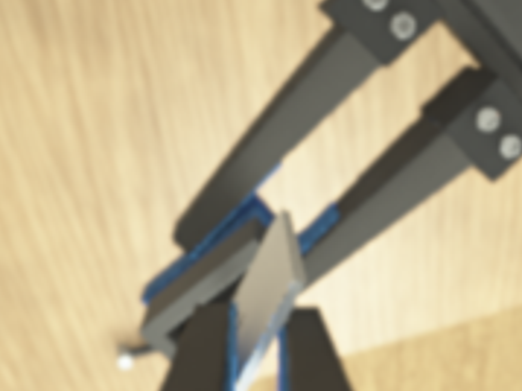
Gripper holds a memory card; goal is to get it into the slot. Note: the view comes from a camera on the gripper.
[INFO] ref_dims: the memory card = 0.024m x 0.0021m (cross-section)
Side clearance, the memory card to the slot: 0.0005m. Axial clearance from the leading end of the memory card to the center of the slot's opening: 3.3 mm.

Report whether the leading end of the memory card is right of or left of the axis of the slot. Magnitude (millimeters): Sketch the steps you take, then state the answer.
Leading end at (259, 261), slot at (212, 306)
Gap along the axis ≈ 3.3 mm
Pushed straight in, it lands at (259, 254)
Its miss has a component of 42.1 px right
Scale that way ≈ 4.87 px/mm
Offset = 42.1 / 4.87 = 8.6 mm
Answer: 8.6 mm right
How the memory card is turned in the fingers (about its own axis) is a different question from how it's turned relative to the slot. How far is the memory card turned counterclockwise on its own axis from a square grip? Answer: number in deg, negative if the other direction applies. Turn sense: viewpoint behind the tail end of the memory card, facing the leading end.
-24
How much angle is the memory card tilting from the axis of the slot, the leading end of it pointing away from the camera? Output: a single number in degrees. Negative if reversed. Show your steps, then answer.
Leading end at (259, 261)
30 mm back along its center line: (264, 338)
If it were straight, that would be at (257, 340)
The difference has a component of 1.9 px closer to the camera
At about 5.45 px/mm, that's 1.9 / 5.45 = 0.3 mm
Its tail end leans asin(0.3 / 30) = 1° that way, so its leading end points farther from the camera
Answer: 1
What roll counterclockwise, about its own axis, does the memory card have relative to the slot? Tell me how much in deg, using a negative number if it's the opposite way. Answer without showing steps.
24
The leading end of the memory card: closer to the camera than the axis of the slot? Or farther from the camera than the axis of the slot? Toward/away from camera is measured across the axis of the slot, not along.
closer
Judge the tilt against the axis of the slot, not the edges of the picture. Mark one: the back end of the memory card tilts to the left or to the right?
right
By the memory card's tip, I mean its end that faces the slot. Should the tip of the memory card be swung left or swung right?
It should be swung right.
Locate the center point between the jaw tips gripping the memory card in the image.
(257, 329)
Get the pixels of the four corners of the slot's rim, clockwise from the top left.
(164, 334), (252, 266), (262, 276), (174, 344)
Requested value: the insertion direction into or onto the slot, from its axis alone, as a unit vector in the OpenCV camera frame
[-0.06, -0.48, 0.88]
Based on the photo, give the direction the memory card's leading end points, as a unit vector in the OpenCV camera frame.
[-0.10, -0.47, 0.88]
